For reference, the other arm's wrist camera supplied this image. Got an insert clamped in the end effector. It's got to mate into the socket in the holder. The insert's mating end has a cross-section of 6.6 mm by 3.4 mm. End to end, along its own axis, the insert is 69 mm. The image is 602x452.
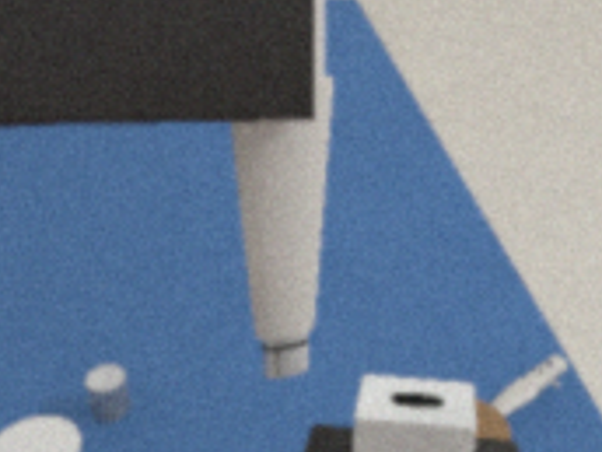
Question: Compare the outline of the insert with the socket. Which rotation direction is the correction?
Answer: Clockwise
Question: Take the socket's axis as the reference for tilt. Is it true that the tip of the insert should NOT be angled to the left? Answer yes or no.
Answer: no
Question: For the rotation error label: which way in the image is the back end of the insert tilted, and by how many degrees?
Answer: Left, 2°
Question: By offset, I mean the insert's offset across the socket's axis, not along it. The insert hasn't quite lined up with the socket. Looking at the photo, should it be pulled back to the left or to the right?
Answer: It should be pulled back to the right.
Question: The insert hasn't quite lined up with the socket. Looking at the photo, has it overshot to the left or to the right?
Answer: It has overshot to the left.
